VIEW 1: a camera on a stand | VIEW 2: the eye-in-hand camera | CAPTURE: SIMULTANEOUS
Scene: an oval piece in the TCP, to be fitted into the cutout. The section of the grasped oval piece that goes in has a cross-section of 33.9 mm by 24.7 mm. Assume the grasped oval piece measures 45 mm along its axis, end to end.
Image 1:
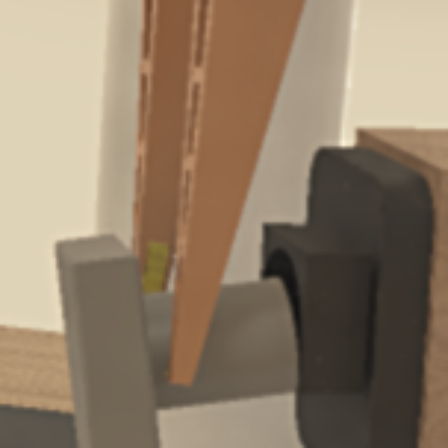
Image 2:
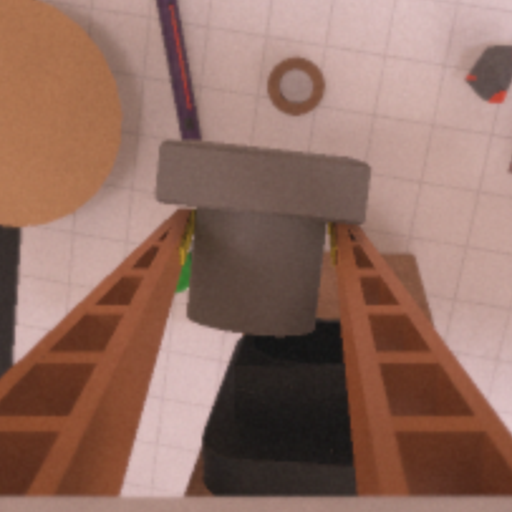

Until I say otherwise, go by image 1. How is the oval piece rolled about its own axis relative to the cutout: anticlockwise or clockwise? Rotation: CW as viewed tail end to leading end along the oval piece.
anticlockwise
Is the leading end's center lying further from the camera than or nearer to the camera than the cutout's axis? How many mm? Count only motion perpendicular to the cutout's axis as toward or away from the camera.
nearer, 17.5 mm
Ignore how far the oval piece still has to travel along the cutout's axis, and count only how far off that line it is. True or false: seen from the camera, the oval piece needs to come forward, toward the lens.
False
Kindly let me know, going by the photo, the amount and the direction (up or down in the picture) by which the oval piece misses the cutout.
Down, 6.4 mm
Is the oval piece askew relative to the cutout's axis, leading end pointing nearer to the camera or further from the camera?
nearer
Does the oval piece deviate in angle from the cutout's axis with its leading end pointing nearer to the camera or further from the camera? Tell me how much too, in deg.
nearer, 7 deg
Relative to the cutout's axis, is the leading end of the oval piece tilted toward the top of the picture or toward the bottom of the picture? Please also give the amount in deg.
up, 8 deg
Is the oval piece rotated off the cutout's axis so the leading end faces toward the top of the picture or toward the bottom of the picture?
up
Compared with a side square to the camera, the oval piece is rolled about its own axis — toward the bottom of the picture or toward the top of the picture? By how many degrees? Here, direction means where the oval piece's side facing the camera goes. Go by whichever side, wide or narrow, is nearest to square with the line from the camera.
down, 9 deg
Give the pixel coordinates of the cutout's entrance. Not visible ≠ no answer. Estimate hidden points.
(280,306)
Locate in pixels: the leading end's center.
(284,335)
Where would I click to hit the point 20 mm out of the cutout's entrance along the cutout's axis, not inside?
(191,305)
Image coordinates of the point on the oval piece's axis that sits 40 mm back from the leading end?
(97,359)
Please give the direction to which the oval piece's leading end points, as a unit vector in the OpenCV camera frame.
[0.99, -0.13, 0.09]
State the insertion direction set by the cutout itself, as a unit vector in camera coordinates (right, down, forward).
[0.98, 0.00, 0.22]
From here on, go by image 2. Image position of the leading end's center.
(250,321)
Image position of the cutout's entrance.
(320,341)
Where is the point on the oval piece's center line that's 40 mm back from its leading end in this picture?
(267,169)
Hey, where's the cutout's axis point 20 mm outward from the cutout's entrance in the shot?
(321,267)
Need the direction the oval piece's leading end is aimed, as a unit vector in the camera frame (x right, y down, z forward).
[-0.11, 0.99, 0.09]
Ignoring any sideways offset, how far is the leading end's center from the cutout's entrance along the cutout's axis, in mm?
3.6 mm
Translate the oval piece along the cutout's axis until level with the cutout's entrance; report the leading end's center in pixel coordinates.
(250,334)
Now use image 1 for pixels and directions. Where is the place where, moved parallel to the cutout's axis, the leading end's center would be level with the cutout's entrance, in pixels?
(300,335)
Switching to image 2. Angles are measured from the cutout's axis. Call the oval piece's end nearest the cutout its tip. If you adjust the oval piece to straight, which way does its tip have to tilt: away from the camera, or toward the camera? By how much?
Away from the camera, 8 degrees
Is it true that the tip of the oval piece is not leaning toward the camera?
No
